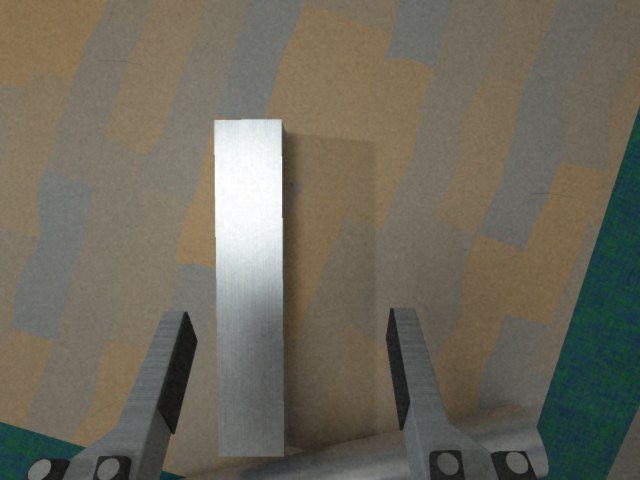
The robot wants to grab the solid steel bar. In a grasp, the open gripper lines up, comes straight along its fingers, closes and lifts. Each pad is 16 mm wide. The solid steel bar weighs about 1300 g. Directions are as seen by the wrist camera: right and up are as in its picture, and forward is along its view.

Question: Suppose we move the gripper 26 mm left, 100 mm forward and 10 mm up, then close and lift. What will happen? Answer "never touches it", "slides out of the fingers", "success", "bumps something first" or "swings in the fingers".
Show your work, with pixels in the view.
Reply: Open fingertips: [201, 271] and [312, 269]
Their height above the table: 9 mm
Way in: clear.
The fingers overlap it by 31 mm from their tips.
Width at the pads: 34 mm
Once gripped, the pads press on it head-on.
Weight: about 1300 g
Center of mass: [253, 286]
The pads can hold that.
Answer: success
